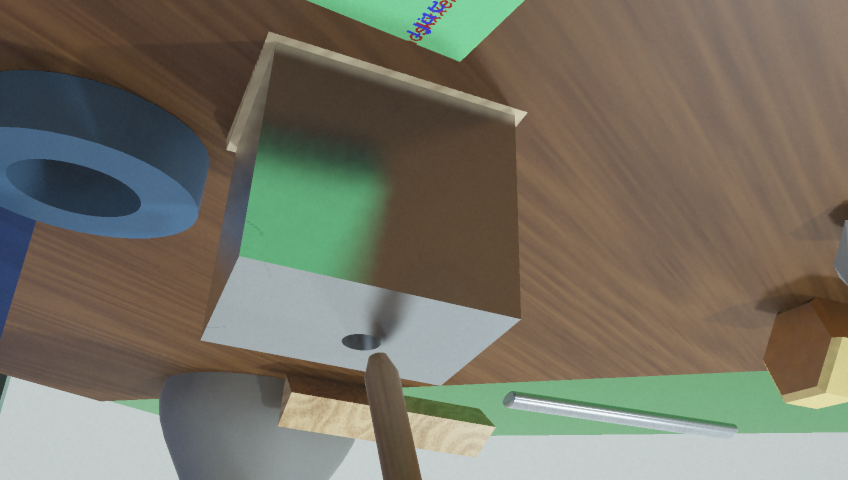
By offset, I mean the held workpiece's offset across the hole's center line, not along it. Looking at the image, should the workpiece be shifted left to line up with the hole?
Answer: Yes
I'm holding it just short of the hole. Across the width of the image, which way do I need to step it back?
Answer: To the left.
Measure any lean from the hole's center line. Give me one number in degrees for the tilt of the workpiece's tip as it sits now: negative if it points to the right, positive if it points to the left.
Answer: +13.4°
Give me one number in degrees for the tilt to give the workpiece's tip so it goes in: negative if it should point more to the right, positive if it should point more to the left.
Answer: -13.4°
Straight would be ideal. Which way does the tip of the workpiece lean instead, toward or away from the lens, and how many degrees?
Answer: Away from the lens, 7.0°
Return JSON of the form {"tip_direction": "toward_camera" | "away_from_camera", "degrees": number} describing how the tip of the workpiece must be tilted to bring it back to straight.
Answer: {"tip_direction": "toward_camera", "degrees": 7.0}
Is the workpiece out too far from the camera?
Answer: Yes
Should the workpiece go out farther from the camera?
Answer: No
